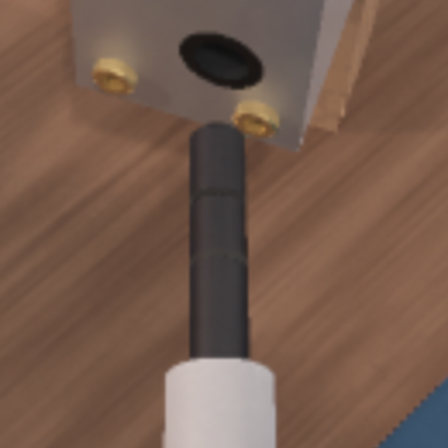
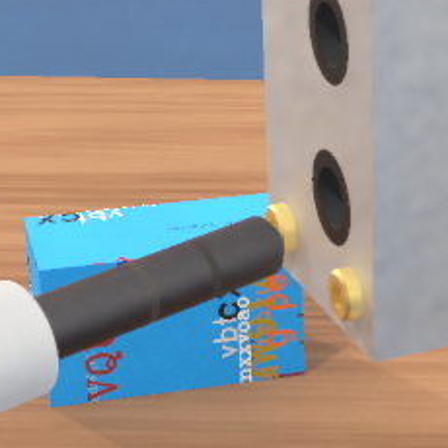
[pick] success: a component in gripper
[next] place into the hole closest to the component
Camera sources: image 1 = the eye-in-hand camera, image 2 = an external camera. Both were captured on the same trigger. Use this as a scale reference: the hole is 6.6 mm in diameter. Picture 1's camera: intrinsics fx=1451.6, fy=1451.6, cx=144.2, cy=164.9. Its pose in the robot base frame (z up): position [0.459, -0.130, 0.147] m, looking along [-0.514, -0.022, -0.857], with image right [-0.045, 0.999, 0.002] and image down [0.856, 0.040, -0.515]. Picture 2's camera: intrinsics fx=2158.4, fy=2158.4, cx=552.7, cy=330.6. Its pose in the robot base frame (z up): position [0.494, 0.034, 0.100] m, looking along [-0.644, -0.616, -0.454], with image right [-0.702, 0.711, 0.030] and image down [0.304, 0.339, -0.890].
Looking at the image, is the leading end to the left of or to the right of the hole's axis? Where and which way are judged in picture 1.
right
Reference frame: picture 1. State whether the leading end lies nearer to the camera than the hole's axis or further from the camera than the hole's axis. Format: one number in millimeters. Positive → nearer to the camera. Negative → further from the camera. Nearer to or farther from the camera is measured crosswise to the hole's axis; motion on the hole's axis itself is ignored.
-2.4
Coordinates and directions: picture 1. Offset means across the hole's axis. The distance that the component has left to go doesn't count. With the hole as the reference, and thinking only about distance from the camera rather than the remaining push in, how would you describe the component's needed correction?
Closer to the camera
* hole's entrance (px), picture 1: (221, 61)
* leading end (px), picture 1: (217, 132)
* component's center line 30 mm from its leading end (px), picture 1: (219, 378)
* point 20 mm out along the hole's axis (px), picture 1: (162, 203)
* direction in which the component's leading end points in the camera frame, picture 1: [0.02, -0.86, 0.51]
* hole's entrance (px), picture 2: (331, 197)
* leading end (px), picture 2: (270, 242)
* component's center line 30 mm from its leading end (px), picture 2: (22, 337)
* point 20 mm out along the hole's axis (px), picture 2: (145, 230)
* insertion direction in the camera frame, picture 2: [0.88, -0.19, 0.43]
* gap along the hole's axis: 7.7 mm
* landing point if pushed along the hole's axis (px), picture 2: (340, 230)
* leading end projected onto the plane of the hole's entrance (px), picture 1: (238, 80)
